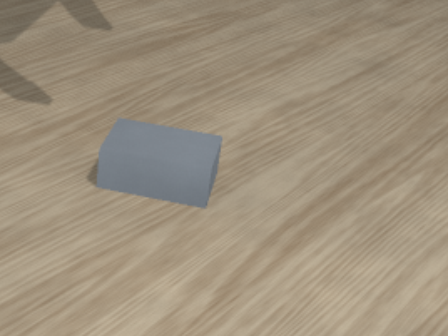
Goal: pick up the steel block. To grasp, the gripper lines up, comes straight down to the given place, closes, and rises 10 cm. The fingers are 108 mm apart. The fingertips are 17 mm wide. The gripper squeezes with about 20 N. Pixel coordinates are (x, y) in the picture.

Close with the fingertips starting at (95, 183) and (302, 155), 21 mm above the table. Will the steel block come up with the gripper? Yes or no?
No
